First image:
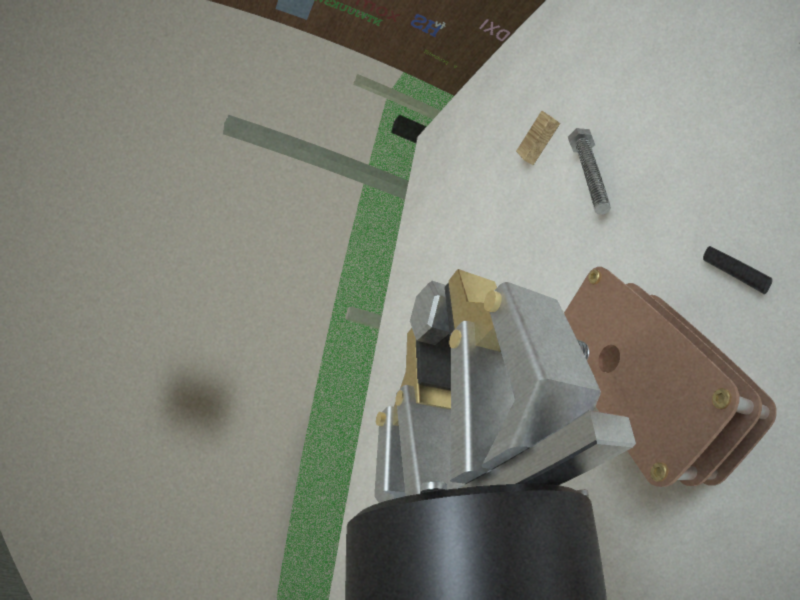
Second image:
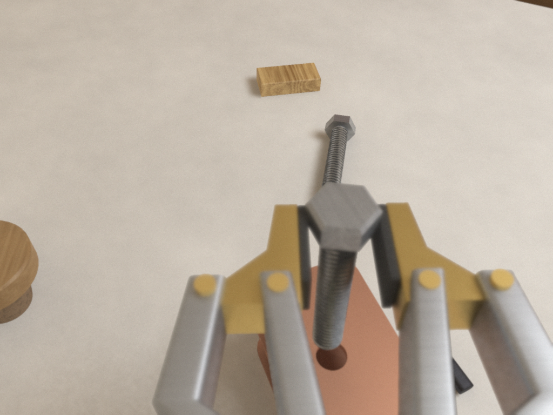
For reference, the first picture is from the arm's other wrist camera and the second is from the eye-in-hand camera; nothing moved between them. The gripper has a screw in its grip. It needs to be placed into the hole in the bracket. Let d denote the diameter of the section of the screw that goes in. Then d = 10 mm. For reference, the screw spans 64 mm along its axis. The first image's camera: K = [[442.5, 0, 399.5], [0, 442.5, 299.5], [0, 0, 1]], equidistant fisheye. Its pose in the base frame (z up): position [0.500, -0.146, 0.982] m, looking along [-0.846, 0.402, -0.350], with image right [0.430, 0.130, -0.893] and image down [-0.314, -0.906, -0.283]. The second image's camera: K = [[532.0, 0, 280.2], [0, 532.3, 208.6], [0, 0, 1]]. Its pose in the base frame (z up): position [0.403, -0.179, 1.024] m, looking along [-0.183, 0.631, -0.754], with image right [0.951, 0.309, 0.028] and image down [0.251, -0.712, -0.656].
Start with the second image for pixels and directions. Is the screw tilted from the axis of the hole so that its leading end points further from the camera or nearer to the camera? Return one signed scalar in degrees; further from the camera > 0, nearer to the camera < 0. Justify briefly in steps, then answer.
Leading end at (327, 336)
50 mm back along its center line: (339, 242)
If it were straight, that would be at (345, 242)
The difference has a component of 1.3 px nearer to the camera
At about 3.11 px/mm, that's 1.3 / 3.11 = 0.4 mm
Its back end leans asin(0.4 / 50) = 0° that way
Final answer: 0

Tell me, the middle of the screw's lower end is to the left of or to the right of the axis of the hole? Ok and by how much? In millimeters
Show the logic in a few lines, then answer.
Leading end at (327, 336), hole at (331, 355)
Gap along the axis ≈ 13.5 mm
Pushed straight in, it lands at (323, 355)
Its miss has a component of 8.0 px to the left
Scale that way ≈ 2.95 px/mm
Offset = 8.0 / 2.95 = 2.7 mm
Final answer: left, 2.7 mm

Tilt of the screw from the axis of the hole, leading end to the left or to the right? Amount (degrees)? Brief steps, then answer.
Leading end at (327, 336)
50 mm back along its center line: (339, 242)
If it were straight, that would be at (345, 242)
The difference has a component of 6.2 px to the left
At about 3.99 px/mm, that's 6.2 / 3.99 = 1.6 mm
Its back end leans asin(1.6 / 50) = 2° that way, so its leading end points to the right
Final answer: right, 2°
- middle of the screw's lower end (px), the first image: (580, 355)
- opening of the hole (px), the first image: (609, 358)
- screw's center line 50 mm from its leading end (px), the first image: (463, 321)
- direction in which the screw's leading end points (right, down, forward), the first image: [0.91, 0.26, 0.33]
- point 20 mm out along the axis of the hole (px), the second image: (337, 327)
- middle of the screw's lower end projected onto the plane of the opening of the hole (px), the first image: (603, 362)
